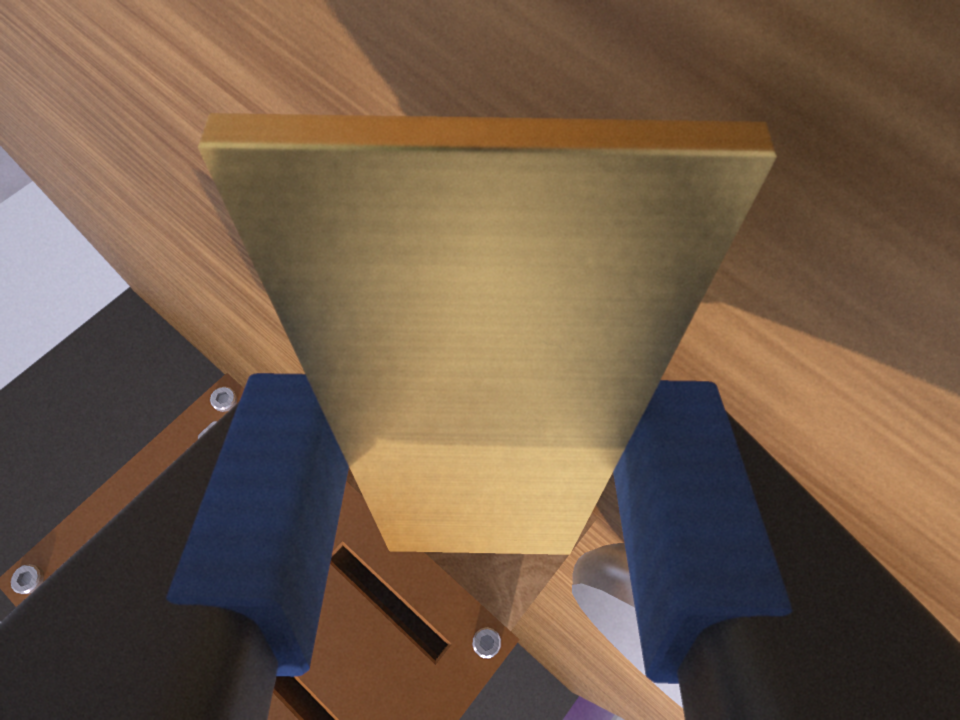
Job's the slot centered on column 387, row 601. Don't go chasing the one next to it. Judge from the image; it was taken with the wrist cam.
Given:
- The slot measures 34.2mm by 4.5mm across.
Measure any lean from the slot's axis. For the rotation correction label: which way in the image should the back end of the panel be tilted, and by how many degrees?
Right, 2°
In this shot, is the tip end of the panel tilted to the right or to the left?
It's tilted to the right.
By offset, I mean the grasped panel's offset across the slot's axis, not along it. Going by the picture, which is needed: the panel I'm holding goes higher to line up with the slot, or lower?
lower
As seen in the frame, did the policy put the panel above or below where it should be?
Above
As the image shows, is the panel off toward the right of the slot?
Yes
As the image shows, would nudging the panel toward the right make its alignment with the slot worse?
Yes
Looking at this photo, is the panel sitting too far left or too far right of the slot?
It's sitting too far right.
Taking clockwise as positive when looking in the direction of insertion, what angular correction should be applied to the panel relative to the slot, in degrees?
39°
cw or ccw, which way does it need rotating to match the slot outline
cw
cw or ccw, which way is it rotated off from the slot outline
ccw
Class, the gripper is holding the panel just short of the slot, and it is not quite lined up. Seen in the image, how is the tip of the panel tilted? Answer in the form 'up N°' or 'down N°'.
down 7°
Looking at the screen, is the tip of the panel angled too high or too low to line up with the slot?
Too low
